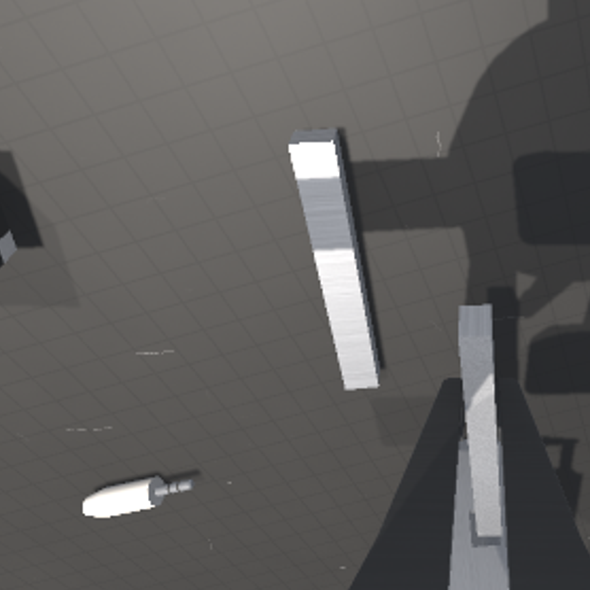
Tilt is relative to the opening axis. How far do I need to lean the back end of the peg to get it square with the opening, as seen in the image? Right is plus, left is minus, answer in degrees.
3.1°
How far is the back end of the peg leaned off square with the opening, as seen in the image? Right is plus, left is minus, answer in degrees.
-3.1°
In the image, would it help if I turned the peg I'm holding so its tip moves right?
No
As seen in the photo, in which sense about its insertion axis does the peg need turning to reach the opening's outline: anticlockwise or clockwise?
anticlockwise
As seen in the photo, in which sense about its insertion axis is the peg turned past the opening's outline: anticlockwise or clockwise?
clockwise
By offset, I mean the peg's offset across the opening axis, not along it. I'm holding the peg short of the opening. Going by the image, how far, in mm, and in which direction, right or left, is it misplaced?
1.7 mm, right
